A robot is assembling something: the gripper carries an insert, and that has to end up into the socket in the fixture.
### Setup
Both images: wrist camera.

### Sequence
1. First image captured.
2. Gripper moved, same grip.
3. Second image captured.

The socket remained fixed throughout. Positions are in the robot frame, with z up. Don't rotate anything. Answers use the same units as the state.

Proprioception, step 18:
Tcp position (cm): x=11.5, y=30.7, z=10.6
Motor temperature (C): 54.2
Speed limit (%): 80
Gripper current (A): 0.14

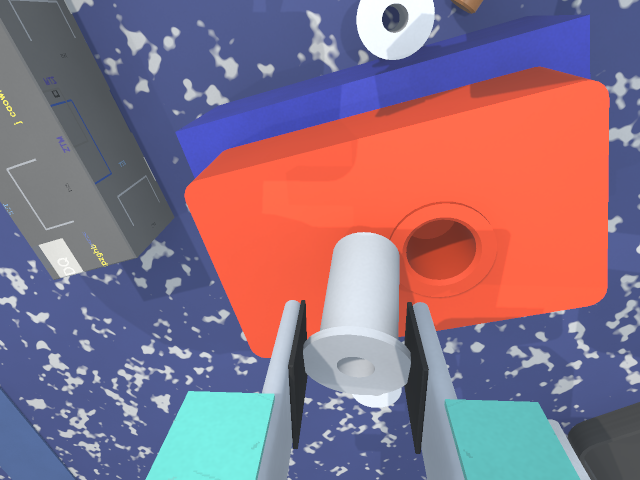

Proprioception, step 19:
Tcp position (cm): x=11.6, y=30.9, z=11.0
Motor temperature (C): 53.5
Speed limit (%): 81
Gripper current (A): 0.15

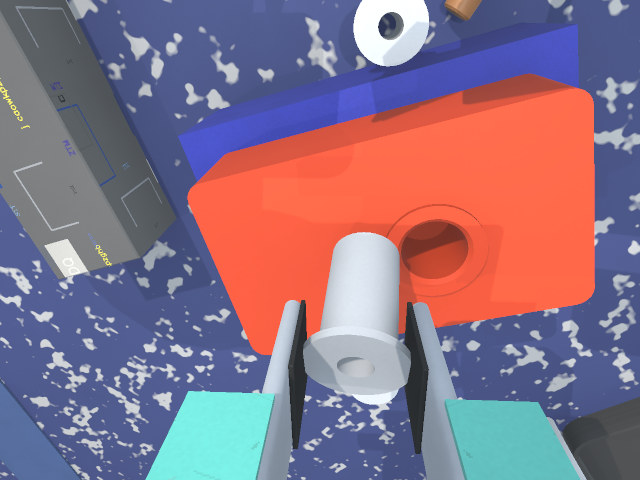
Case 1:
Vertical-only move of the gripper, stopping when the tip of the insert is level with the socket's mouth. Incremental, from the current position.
x=0.0, y=0.0, z=-0.7

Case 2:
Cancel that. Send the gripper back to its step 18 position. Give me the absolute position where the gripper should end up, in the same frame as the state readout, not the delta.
x=11.5, y=30.7, z=10.6

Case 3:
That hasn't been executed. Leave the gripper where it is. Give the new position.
x=11.6, y=30.9, z=11.0
